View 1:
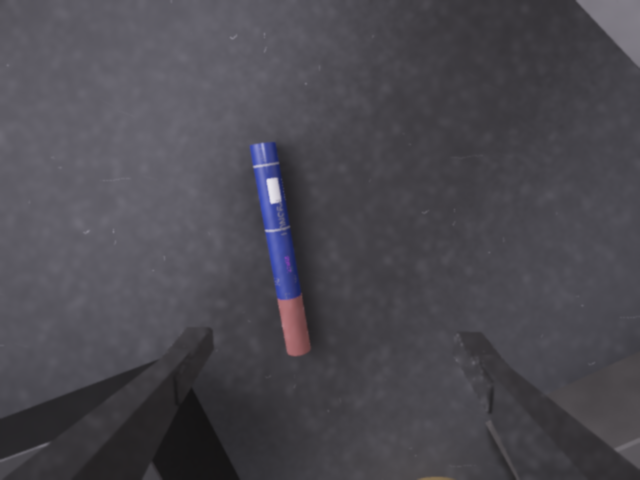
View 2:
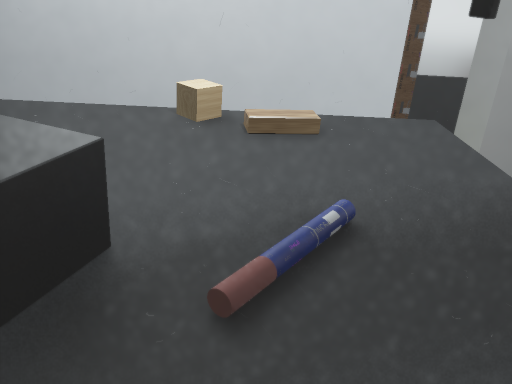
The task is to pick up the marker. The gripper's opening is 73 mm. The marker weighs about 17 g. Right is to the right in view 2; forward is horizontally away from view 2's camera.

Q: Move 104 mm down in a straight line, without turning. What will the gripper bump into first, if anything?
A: Nothing
